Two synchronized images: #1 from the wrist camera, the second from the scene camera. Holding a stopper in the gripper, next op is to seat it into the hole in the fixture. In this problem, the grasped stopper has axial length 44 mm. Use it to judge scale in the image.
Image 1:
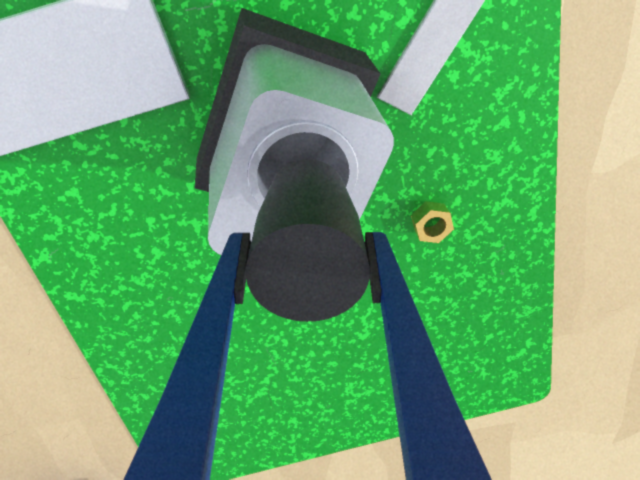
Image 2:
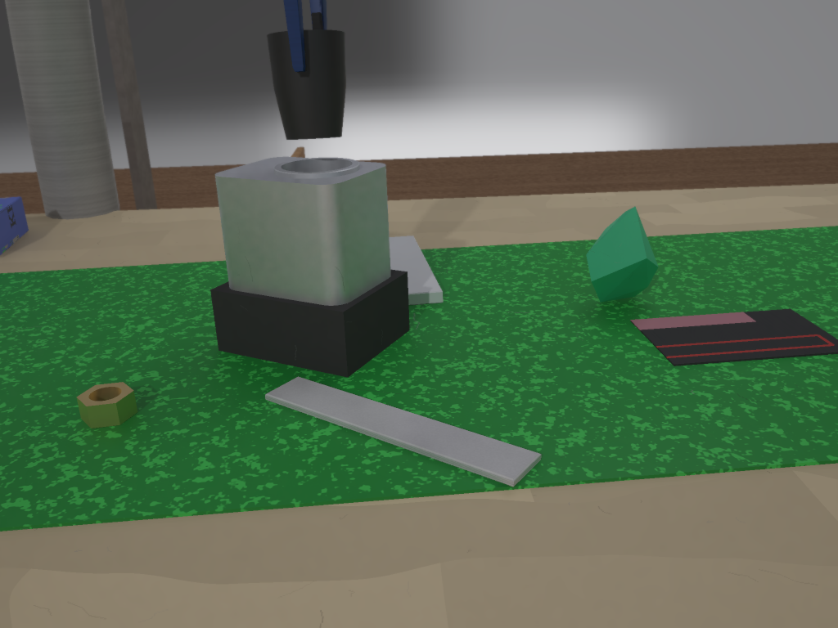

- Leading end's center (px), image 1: (307, 192)
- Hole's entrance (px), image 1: (303, 175)
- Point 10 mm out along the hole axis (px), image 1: (307, 189)
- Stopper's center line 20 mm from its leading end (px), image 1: (307, 226)
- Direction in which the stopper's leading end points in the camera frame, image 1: [-0.02, -0.57, 0.82]
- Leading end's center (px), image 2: (314, 138)
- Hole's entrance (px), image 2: (316, 164)
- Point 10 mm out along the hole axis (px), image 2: (315, 142)
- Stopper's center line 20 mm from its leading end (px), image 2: (310, 92)
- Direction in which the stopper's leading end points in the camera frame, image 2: [0.05, 0.97, 0.24]
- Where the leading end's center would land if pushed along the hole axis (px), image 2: (316, 164)
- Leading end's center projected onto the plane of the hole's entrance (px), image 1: (303, 176)

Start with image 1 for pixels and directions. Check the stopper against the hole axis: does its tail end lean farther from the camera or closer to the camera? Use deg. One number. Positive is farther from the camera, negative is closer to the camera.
0

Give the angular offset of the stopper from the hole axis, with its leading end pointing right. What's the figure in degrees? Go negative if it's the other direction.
+7

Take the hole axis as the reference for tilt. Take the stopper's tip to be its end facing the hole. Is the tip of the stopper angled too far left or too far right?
Too far right

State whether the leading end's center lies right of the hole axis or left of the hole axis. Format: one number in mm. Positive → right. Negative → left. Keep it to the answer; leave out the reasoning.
0
